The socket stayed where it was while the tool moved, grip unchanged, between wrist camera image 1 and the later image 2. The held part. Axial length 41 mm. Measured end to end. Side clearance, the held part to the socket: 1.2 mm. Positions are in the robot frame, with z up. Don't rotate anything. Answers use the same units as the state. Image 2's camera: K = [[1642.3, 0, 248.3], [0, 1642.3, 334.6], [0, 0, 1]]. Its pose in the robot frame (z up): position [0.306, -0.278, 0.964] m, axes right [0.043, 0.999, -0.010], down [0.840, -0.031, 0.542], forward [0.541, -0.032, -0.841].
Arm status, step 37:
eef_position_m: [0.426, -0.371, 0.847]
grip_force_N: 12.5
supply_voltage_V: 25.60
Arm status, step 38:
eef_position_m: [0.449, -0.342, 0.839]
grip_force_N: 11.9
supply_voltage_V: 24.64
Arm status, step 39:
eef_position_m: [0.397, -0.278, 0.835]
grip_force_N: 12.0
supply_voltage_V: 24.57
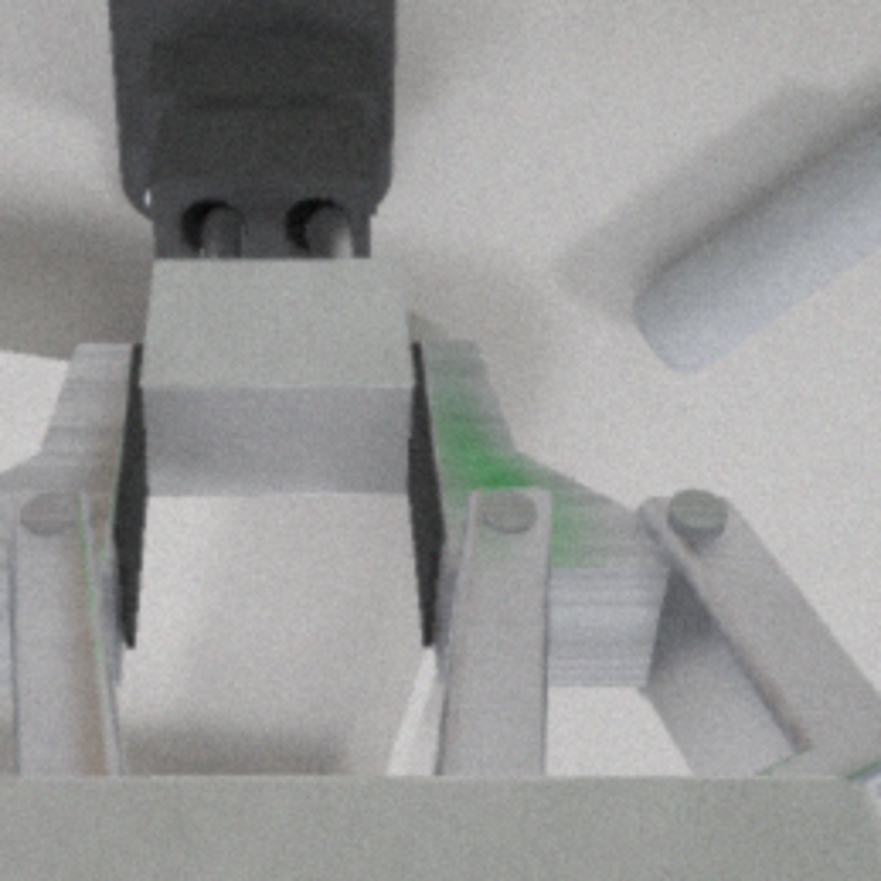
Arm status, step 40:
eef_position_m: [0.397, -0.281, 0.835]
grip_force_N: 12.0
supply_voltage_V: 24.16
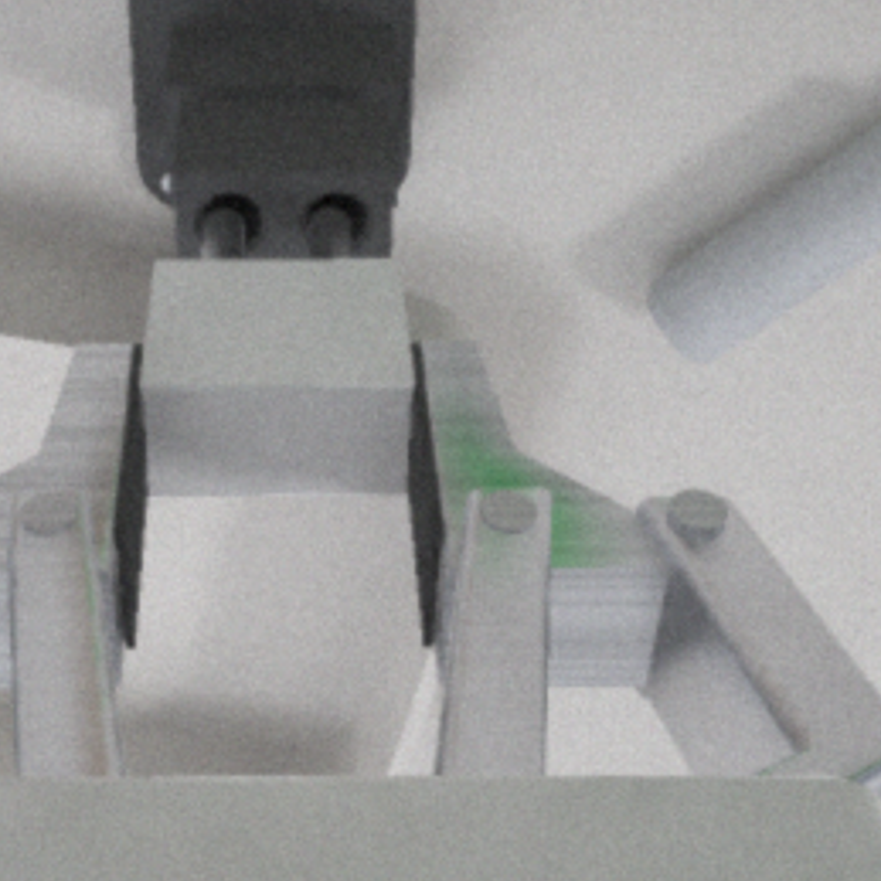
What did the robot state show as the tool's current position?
[0.397, -0.281, 0.835]
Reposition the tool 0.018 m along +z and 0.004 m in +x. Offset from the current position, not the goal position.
[0.004, 0.000, 0.018]
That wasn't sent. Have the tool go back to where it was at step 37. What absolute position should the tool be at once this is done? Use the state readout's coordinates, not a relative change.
[0.426, -0.371, 0.847]
